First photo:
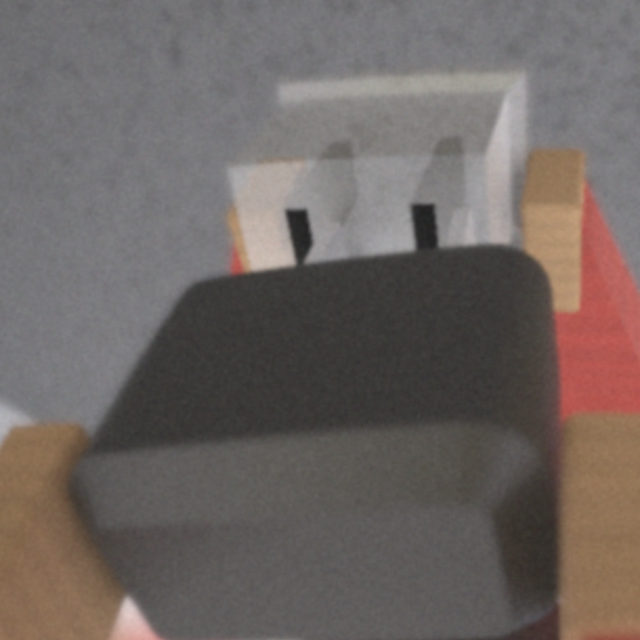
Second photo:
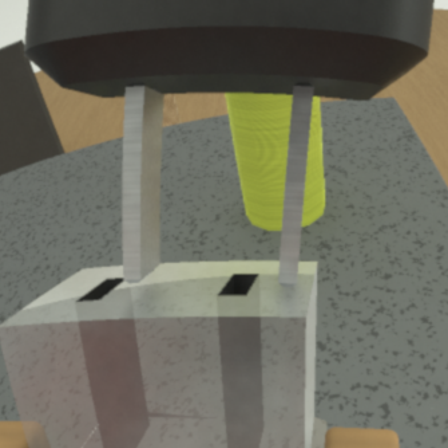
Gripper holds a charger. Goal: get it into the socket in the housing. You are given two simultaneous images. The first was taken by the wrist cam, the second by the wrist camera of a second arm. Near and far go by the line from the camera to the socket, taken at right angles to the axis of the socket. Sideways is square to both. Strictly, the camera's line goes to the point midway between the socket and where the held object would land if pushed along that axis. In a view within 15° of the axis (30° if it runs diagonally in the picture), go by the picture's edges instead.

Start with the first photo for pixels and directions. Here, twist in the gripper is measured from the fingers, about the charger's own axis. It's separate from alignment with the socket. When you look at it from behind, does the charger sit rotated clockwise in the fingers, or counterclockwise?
counterclockwise

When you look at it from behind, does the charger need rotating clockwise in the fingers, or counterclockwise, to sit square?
clockwise

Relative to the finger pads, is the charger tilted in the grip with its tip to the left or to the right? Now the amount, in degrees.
0°

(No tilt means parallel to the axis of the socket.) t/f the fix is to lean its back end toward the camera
false

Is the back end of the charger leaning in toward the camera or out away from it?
toward

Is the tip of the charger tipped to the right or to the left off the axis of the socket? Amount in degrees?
left, 1°

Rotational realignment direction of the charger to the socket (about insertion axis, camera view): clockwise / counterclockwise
clockwise

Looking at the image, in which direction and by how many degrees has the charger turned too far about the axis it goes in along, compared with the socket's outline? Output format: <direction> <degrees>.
counterclockwise 4

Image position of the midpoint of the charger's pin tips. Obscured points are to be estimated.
[402, 242]

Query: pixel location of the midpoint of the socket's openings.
[362, 238]

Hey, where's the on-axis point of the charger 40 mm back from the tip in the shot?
[306, 551]

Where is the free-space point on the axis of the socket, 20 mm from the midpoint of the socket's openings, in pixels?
[303, 363]

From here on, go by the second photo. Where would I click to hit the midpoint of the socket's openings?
[168, 285]

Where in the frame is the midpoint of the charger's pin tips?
[214, 276]

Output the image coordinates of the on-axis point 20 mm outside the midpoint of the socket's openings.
[158, 57]

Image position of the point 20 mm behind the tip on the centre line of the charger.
[227, 45]

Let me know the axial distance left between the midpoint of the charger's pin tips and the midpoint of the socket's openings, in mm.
0.7 mm

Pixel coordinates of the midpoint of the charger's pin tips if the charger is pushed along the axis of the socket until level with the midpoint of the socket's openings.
[214, 284]

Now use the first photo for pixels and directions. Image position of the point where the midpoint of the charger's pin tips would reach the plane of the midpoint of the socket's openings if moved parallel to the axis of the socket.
[404, 238]
